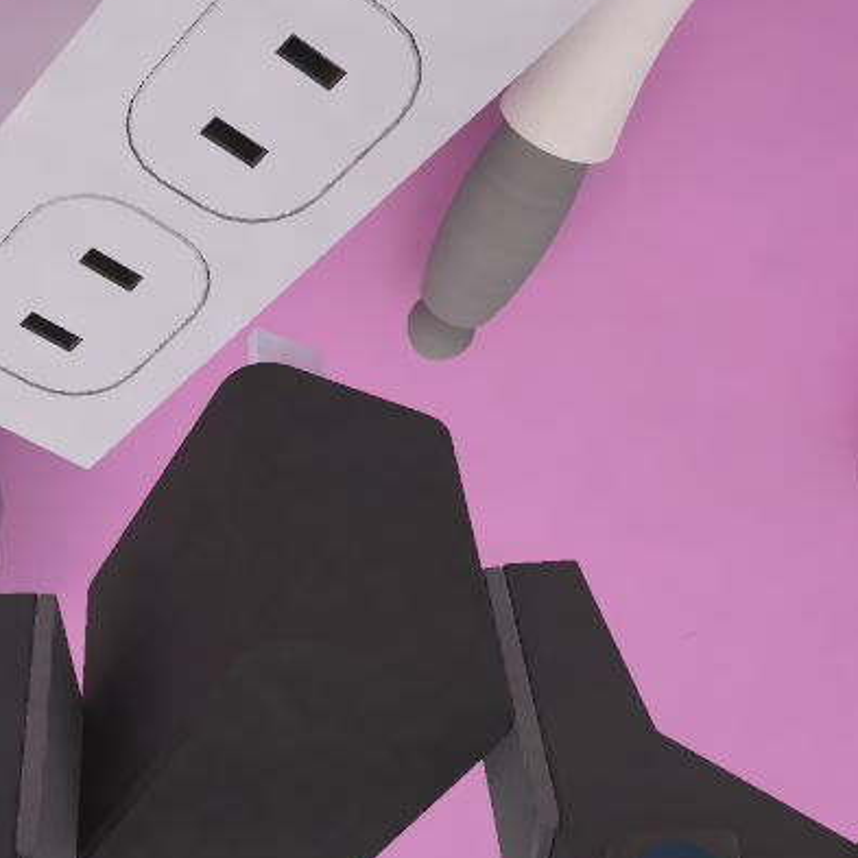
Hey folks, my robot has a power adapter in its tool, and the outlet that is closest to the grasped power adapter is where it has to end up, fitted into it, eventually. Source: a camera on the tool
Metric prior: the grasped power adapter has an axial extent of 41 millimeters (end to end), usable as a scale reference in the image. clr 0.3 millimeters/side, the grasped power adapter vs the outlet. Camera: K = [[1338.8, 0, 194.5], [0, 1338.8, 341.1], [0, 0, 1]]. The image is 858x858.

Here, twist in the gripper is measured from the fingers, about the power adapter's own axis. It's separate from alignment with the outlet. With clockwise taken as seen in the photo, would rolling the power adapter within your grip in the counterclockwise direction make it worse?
No

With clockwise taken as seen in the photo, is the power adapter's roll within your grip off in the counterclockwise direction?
No

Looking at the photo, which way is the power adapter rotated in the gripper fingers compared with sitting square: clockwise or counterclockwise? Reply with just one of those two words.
clockwise

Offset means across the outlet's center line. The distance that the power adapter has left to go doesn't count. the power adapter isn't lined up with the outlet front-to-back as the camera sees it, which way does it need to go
forward, toward the camera

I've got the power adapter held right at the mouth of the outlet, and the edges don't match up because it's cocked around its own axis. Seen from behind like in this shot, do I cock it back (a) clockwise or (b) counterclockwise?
a

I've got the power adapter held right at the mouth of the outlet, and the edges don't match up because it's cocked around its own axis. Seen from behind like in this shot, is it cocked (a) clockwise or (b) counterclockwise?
b

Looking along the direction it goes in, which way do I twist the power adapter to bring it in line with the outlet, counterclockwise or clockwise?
Twist it 13° clockwise.

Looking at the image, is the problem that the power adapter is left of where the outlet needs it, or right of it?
It's left of it.

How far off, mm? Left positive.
4.4 mm

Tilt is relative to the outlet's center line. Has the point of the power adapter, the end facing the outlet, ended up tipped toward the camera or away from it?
Away from it

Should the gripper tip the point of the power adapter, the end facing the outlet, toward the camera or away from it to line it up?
Toward the camera

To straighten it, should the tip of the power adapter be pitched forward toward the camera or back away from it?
The tip should be pitched forward toward the camera.
